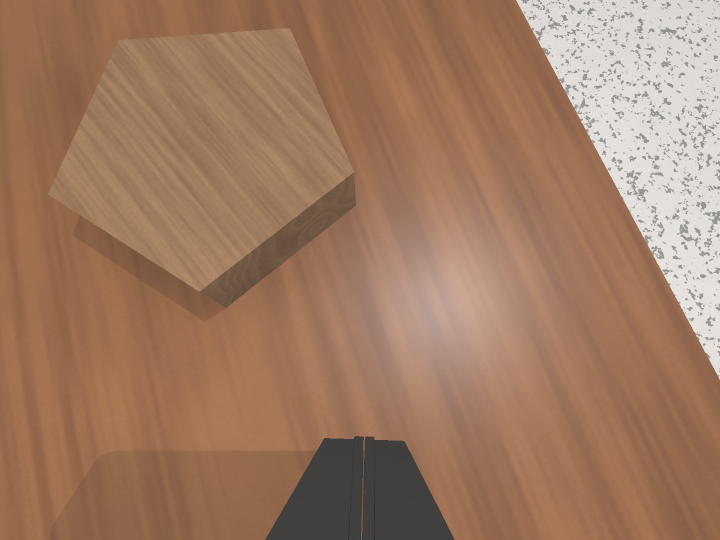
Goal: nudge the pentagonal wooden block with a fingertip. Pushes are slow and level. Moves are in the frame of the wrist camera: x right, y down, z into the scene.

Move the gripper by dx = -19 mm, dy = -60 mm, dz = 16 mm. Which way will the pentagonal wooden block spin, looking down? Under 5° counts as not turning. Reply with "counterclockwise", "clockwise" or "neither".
counterclockwise

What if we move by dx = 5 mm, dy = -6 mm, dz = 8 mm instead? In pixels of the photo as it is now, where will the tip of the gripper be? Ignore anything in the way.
(387, 426)

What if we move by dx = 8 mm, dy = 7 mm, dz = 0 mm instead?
(400, 501)
